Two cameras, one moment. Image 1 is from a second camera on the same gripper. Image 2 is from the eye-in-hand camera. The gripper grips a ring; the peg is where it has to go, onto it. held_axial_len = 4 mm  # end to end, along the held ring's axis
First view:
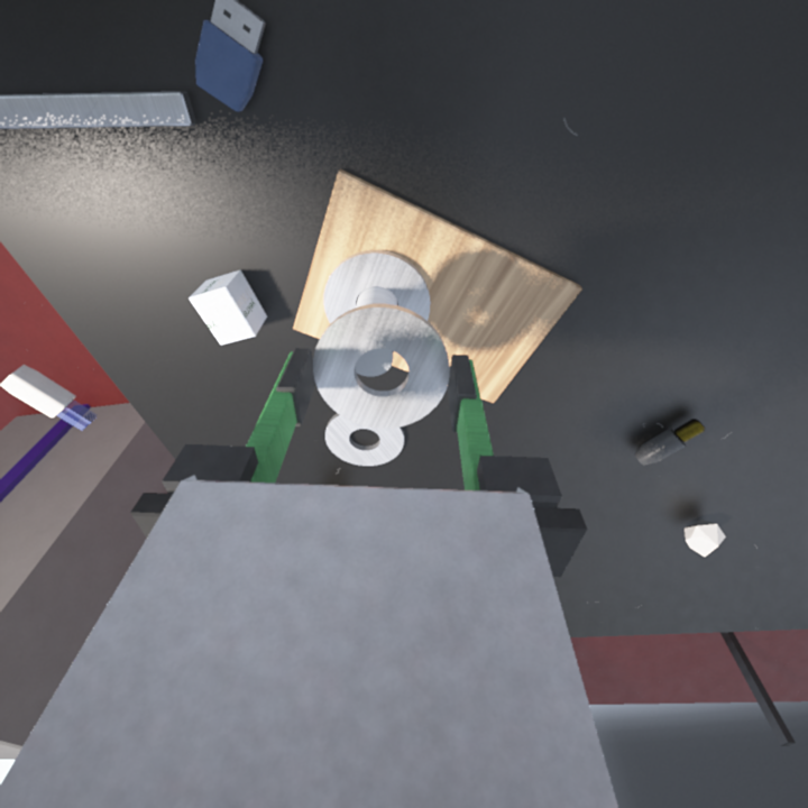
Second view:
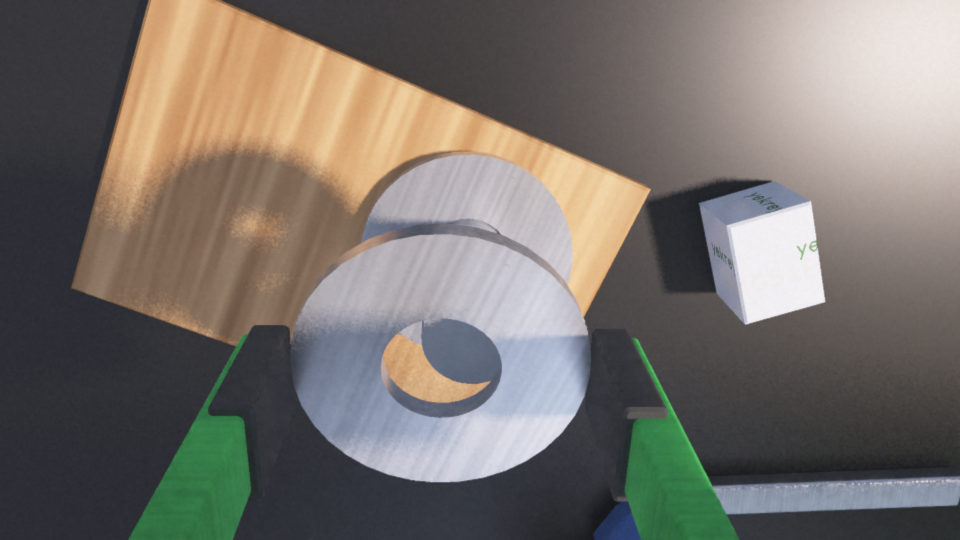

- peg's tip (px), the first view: [368, 357]
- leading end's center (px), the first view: [382, 368]
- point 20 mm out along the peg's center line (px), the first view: [363, 389]
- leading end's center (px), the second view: [442, 355]
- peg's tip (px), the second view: [473, 338]
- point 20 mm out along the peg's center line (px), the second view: [477, 395]
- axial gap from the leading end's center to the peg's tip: 7 mm
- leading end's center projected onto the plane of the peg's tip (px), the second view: [442, 337]
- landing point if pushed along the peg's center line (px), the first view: [383, 357]
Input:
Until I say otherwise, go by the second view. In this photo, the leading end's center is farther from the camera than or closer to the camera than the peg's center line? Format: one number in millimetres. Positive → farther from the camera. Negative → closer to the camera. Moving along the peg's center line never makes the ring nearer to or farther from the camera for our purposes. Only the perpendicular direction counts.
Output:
0
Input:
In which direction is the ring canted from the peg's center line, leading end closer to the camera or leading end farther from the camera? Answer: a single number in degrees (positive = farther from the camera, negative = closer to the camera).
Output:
-7
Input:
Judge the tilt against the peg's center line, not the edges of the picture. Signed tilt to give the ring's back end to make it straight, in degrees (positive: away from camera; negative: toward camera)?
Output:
-7°
